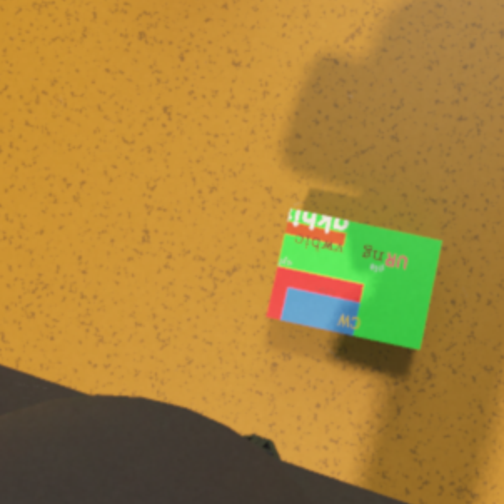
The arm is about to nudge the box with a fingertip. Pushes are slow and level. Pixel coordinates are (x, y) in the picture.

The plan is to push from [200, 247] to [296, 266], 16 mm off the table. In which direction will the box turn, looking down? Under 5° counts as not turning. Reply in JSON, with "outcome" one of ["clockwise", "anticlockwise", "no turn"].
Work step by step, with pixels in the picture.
In the picture, it goes mostly right.
The center of mass is at [356, 278].
The push's line passes through the center of mass.
Pushing right, through the center of mass, slides it with almost no turn.
Answer: {"outcome": "no turn"}
